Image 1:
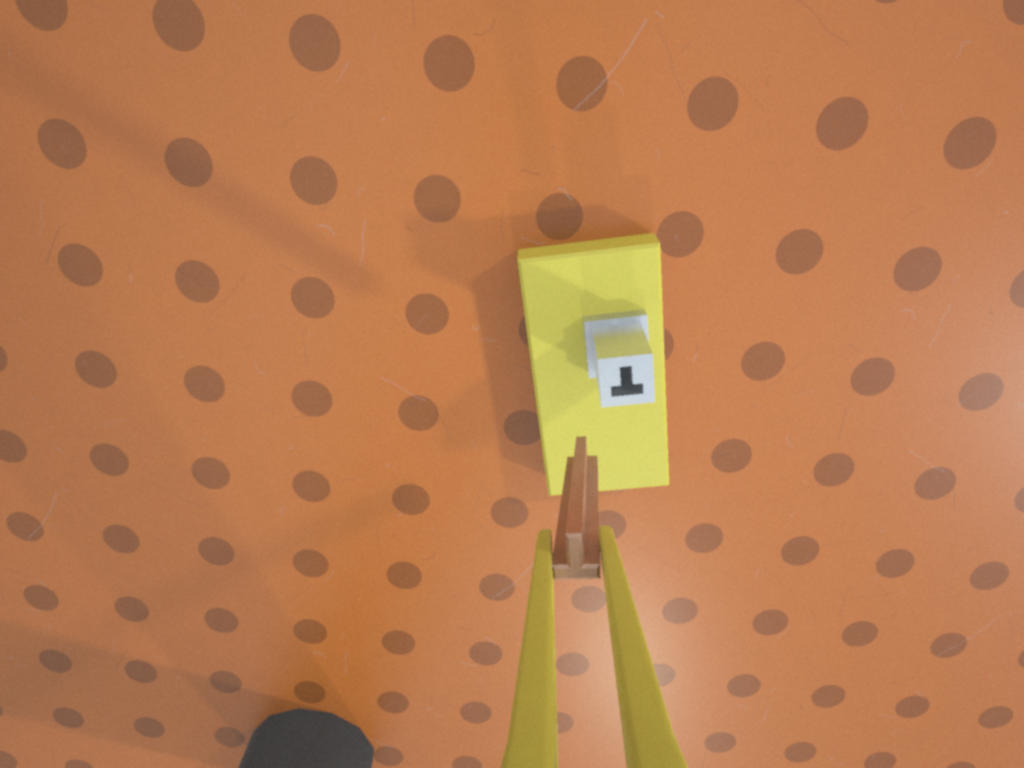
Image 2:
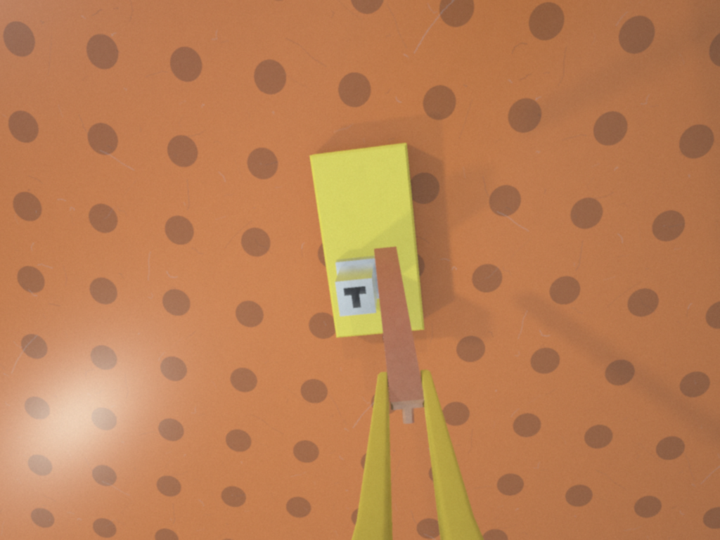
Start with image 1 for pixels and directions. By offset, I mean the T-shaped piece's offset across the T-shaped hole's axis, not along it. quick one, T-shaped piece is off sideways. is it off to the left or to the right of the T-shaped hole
to the left
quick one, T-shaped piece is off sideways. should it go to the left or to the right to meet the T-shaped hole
to the right
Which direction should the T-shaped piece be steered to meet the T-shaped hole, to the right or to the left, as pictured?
It should be steered to the right.
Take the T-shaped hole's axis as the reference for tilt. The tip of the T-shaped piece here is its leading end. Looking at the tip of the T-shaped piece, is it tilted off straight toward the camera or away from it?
Away
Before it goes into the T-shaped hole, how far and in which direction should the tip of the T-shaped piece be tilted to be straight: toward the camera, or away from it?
18° toward the camera
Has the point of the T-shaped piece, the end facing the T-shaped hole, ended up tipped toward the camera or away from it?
Away from it
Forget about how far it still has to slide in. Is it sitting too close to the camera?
No
